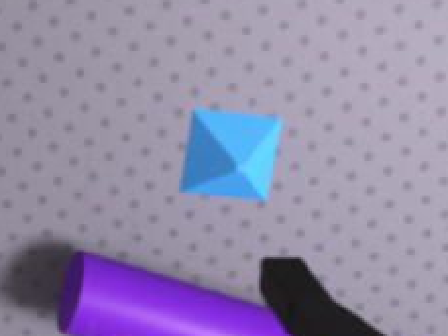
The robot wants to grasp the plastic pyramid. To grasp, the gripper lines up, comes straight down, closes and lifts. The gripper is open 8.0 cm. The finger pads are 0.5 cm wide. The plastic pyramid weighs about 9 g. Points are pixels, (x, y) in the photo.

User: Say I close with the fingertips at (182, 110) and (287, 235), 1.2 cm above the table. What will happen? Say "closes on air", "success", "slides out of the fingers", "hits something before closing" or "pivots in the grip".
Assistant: slides out of the fingers
